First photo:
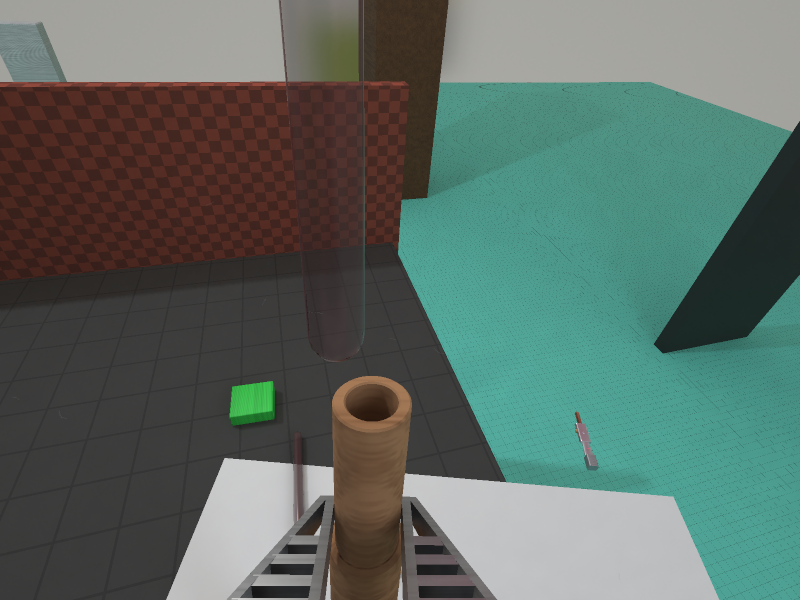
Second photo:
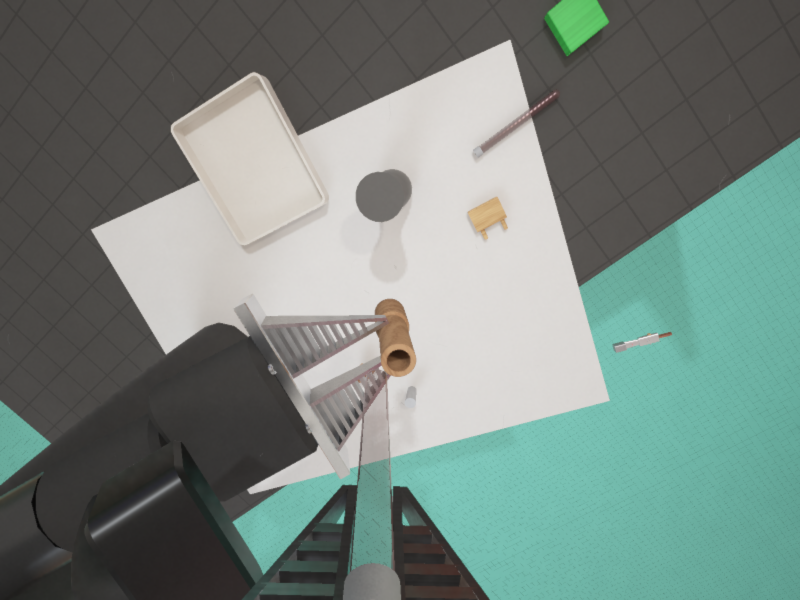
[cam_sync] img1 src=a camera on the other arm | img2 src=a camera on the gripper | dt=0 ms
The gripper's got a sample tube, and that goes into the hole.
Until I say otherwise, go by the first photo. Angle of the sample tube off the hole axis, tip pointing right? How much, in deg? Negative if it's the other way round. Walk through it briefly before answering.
Tip at [337, 355]
30 mm back along its center line: [328, 149]
If it were straight, that would be at [334, 148]
The difference has a component of 5.7 px left
At about 8.76 px/mm, that's 5.7 / 8.76 = 0.7 mm
Its tail end leans asin(0.7 / 30) = 1° that way, so its tip points right
=> 1
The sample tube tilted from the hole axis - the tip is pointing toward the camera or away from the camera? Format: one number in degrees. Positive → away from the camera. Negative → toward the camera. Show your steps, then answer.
Tip at [337, 355]
30 mm back along its center line: [328, 149]
If it were straight, that would be at [334, 148]
The difference has a component of 1.1 px toward the camera
At about 1.6 px/mm, that's 1.1 / 1.6 = 0.7 mm
Its tail end leans asin(0.7 / 30) = 1° that way, so its tip points away from the camera
=> 1
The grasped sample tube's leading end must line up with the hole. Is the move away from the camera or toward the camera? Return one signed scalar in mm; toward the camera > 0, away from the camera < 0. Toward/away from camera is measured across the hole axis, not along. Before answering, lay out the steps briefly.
The first photo: tip at [337, 355], hole at [372, 400]
The second photo: tip at [376, 375], hole at [398, 361]
Let g be the gap along the axis, d the offset away from the first photo's camera, and s the offset to the right in the first photo
s ≈ -6.0 mm
In the first photo it looks 6.5 mm out along the axis: 0.73 g + 0.68 d + 0.03 s = 6.5
In the second photo it looks -9.4 mm across the axis (right is positive): 0.95 d + 0.32 s = -9.4
Solving: g = 16.5 mm, d = -7.9 mm
=> -7.9
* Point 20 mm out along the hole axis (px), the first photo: [376, 309]
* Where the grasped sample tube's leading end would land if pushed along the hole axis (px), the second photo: [375, 358]
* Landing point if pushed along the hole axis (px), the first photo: [338, 433]
